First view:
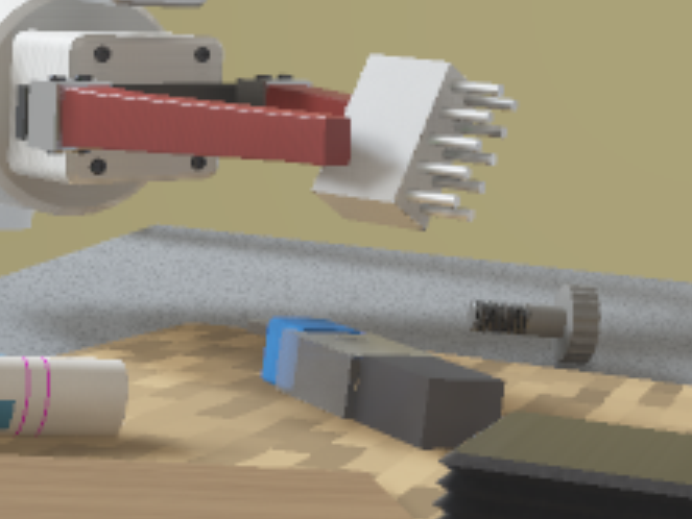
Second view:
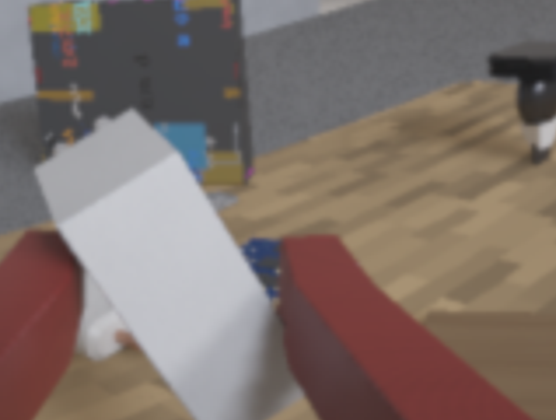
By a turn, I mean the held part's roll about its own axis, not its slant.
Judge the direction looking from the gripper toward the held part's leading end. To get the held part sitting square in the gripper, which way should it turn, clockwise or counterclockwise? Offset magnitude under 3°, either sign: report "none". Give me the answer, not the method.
clockwise
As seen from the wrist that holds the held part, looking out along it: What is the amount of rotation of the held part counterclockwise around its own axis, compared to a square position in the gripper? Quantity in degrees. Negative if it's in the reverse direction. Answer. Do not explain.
31.2
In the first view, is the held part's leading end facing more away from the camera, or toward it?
toward
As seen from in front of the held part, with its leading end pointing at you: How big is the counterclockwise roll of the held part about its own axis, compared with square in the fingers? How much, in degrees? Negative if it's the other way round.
-31.2
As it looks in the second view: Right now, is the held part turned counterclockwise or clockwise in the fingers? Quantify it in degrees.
counterclockwise, 31.2°
